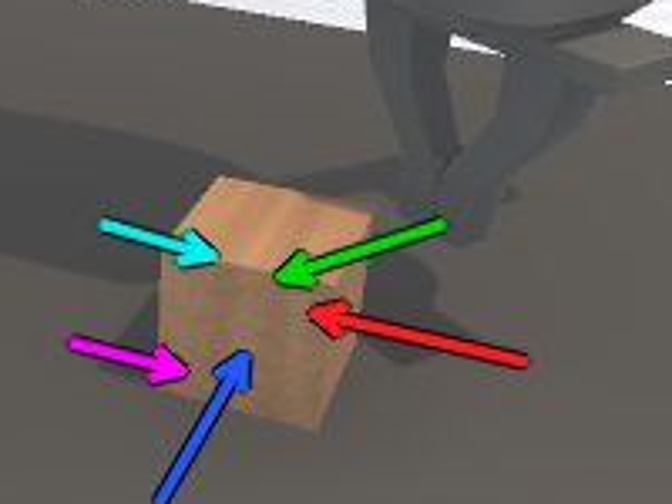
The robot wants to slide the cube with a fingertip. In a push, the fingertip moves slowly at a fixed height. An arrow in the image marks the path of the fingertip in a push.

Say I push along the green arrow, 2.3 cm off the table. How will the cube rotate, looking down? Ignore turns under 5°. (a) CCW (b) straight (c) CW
c
